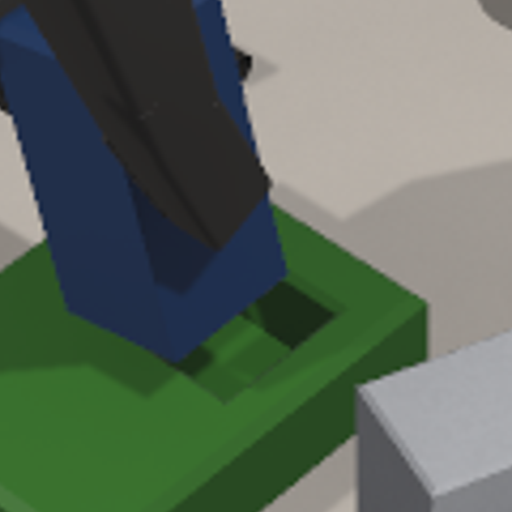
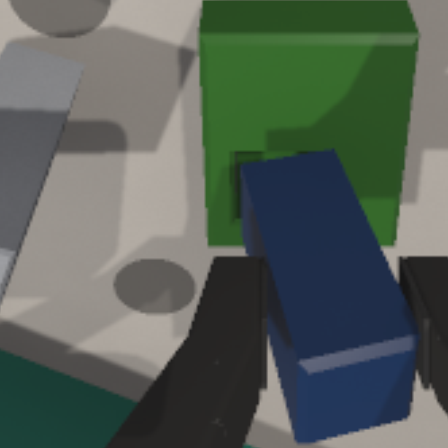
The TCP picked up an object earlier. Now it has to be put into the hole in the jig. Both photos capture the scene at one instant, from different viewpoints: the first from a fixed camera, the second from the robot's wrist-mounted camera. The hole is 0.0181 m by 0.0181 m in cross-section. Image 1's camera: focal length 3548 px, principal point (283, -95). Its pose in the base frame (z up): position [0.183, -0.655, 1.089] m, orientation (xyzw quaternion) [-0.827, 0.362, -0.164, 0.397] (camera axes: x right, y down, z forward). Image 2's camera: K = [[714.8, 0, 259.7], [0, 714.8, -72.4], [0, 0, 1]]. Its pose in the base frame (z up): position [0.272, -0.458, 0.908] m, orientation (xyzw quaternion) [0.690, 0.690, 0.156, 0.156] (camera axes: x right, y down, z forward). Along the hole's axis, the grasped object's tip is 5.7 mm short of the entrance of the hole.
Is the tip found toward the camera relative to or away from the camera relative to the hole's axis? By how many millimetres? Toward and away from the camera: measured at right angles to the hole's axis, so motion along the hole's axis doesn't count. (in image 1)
3.6 mm toward
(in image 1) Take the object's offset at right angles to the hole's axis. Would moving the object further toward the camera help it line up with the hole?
No
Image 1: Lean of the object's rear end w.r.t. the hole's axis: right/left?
Left
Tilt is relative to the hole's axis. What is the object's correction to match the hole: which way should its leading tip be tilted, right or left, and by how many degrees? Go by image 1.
Left, 10 degrees
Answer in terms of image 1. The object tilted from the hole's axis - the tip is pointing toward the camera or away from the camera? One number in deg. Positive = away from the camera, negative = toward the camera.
-9
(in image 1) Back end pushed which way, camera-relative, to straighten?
Toward the camera.
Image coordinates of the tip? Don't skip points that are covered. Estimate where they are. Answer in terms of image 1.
(179, 301)
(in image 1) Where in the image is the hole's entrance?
(223, 312)
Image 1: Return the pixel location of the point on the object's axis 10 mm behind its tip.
(160, 229)
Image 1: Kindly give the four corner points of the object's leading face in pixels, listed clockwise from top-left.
(84, 317), (180, 243), (275, 285), (178, 361)
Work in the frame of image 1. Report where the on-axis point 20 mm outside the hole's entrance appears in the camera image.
(218, 183)
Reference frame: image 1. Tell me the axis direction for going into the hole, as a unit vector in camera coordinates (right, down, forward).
[0.02, 0.78, 0.63]
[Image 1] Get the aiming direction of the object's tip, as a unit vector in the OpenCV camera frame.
[0.19, 0.84, 0.50]
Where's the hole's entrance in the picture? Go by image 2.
(280, 189)
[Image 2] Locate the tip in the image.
(285, 188)
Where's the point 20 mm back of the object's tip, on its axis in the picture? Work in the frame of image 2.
(317, 276)
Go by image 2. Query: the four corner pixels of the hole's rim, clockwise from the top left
(234, 154), (327, 154), (323, 222), (235, 222)
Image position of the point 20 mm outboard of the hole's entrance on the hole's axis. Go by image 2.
(283, 276)
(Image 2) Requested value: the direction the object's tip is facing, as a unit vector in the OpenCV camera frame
[-0.23, -0.40, 0.89]
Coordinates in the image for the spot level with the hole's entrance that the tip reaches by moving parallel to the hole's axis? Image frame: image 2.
(284, 166)
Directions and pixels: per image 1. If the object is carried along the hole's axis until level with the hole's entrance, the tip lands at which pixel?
(181, 337)
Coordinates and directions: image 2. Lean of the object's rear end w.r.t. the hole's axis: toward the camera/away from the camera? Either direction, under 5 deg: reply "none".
none
